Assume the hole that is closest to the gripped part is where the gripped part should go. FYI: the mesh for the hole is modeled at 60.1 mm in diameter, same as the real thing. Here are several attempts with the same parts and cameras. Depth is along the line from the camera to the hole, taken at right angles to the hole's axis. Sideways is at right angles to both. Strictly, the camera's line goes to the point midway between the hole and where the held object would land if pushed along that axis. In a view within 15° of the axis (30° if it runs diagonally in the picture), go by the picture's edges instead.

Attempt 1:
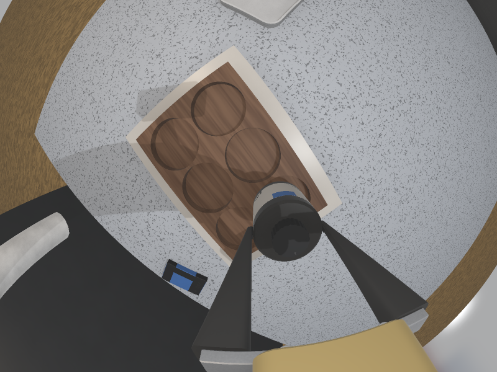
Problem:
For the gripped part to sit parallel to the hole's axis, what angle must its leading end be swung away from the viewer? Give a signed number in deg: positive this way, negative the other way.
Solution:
-1.2
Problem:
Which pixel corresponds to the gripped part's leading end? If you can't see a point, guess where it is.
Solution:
(279, 206)

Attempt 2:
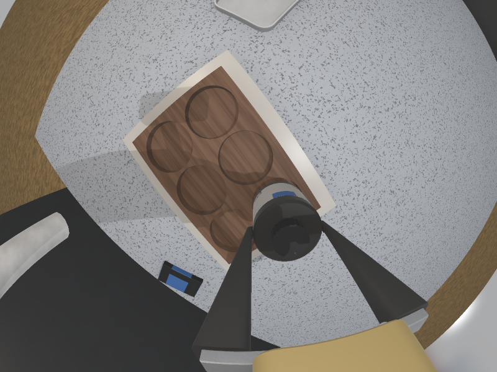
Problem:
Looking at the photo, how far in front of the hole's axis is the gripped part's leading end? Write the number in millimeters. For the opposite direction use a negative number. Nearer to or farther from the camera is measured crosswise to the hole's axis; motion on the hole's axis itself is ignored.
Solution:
-0.1
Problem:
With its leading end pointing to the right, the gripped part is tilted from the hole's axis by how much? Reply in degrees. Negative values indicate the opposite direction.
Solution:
0.2
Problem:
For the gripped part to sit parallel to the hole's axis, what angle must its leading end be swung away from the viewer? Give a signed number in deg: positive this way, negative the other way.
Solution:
-0.1
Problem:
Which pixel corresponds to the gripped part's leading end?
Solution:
(279, 206)

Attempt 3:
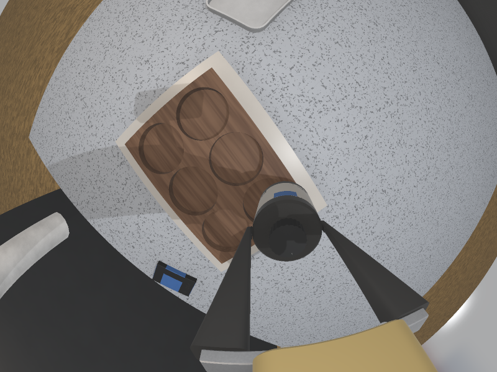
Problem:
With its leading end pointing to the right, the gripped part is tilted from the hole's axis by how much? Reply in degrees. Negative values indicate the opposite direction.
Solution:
7.8
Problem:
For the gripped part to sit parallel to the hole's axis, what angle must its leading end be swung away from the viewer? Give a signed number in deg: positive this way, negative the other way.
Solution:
-3.6
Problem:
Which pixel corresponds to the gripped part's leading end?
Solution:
(284, 206)

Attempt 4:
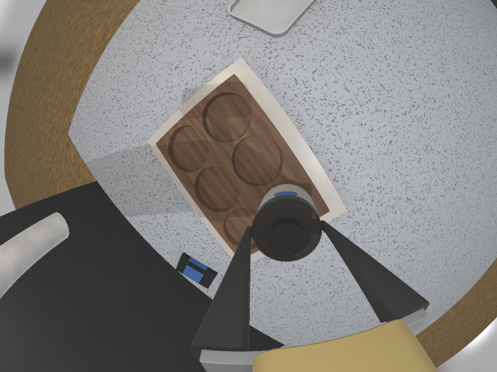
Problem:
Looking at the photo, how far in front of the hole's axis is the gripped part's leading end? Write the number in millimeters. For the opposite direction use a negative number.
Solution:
3.2
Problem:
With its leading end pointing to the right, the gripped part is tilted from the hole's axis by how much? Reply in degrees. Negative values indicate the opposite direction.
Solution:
-0.1
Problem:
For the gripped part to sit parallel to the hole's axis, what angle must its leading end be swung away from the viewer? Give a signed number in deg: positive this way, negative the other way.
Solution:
-2.2
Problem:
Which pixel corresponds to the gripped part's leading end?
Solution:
(287, 207)

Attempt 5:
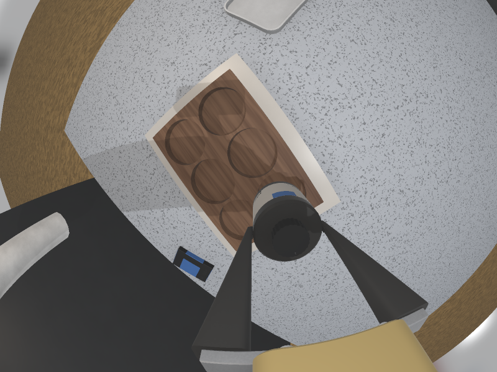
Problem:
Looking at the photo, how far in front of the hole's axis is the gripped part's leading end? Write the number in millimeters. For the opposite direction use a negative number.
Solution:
-3.0
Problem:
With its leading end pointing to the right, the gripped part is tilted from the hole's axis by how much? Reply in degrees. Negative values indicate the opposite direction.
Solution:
-8.3
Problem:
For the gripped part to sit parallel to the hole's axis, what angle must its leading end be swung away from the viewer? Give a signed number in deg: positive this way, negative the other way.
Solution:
-1.2
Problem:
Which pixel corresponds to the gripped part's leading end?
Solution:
(278, 206)

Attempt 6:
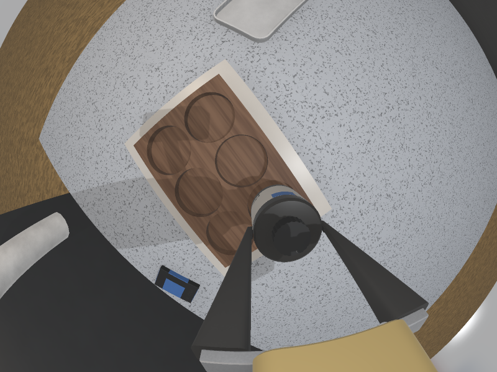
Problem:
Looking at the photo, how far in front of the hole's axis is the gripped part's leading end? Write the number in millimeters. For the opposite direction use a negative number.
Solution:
-2.1
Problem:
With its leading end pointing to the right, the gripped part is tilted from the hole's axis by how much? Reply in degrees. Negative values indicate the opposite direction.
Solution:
-2.3
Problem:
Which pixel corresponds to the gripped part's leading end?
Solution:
(276, 209)
